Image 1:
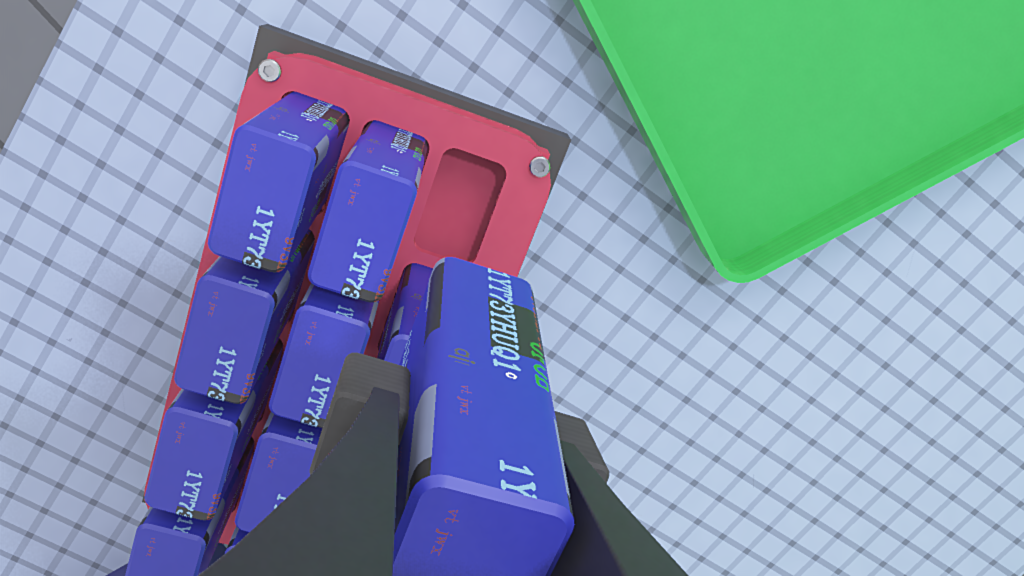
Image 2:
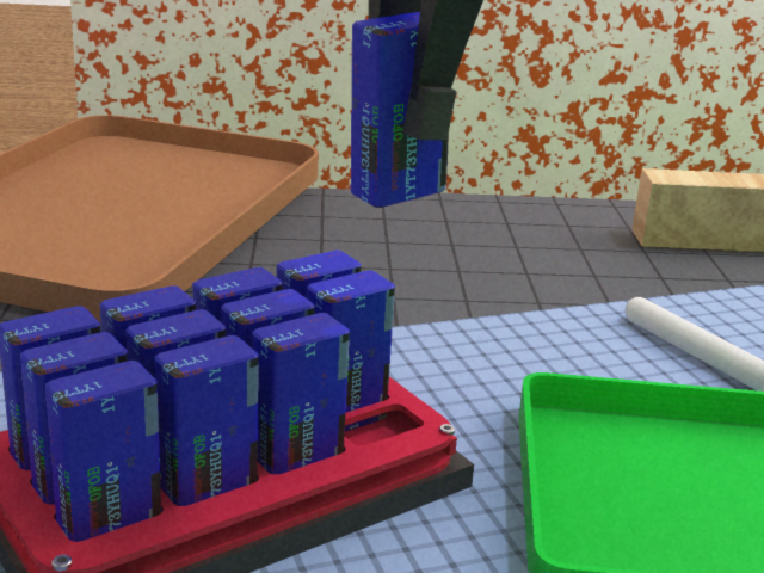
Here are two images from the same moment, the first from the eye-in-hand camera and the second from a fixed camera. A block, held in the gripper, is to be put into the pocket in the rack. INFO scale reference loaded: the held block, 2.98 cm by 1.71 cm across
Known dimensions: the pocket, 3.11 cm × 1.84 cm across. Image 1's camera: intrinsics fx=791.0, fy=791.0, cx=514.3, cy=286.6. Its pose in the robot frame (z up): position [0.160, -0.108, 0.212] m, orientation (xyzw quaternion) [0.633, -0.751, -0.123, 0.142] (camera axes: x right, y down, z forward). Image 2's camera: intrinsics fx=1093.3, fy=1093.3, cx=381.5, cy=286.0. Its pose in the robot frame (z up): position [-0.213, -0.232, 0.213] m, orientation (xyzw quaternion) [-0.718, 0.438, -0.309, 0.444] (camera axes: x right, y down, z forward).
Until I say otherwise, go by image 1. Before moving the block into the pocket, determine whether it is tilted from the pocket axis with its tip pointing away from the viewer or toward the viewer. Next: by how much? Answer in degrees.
toward, 3°

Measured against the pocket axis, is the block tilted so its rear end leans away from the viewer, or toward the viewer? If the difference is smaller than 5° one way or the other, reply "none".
none

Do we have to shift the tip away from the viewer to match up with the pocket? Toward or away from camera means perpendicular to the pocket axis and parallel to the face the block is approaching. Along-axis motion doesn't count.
yes

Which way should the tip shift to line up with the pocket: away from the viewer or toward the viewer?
away
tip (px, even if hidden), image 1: [459, 342]
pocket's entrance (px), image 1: [459, 208]
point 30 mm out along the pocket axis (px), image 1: [458, 242]
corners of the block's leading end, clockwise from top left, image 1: [442, 256], [531, 284], [475, 419], [392, 396]
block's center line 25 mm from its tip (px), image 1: [458, 427]
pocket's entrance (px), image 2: [379, 424]
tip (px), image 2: [398, 192]
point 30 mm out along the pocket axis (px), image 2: [383, 351]
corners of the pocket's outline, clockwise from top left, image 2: [330, 424], [398, 402], [428, 424], [358, 448]
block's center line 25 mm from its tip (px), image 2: [400, 120]
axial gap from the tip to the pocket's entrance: 89.9 mm
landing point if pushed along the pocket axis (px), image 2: [383, 423]
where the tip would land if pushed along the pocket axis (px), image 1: [462, 202]

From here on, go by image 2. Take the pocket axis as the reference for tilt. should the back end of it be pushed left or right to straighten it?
right

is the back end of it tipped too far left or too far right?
left

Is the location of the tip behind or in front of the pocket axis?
behind
